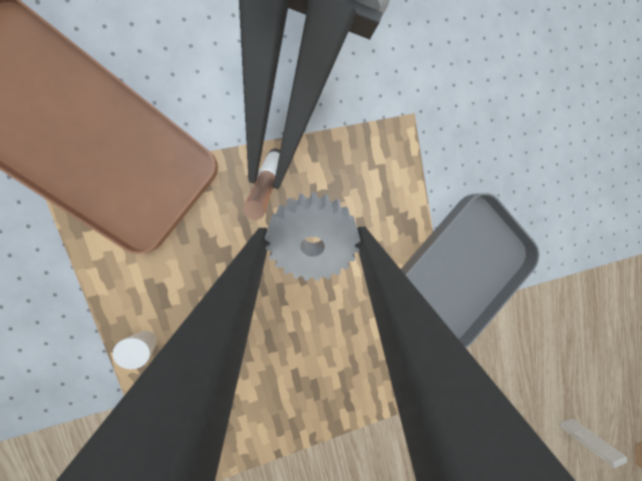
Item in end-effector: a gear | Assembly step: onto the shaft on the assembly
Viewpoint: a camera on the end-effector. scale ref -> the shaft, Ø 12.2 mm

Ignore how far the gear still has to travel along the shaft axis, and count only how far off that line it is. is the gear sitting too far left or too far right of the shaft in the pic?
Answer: too far right

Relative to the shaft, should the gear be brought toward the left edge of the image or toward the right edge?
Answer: It should be brought toward the left edge.

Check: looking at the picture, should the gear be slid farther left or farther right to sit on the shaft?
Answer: Farther left
